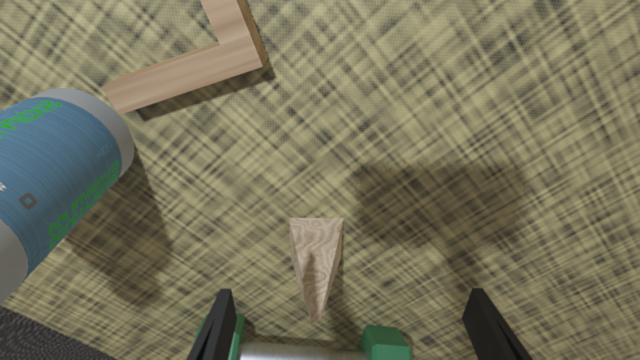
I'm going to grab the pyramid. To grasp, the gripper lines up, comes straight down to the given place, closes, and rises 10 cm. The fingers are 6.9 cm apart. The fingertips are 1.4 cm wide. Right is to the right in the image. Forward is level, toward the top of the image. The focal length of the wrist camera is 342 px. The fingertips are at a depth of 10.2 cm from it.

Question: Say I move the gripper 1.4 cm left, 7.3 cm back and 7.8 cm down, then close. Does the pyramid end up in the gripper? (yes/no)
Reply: yes

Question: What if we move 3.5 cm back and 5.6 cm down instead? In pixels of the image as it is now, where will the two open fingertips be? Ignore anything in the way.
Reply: (267, 255) and (408, 254)

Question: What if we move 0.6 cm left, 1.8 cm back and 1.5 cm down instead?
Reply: (233, 304) and (424, 303)

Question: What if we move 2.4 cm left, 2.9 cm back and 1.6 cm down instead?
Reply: (189, 320) and (371, 319)

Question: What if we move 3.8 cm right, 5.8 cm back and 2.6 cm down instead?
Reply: (348, 339) and (500, 338)

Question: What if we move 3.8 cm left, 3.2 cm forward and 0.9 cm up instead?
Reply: (33, 246) and (344, 245)
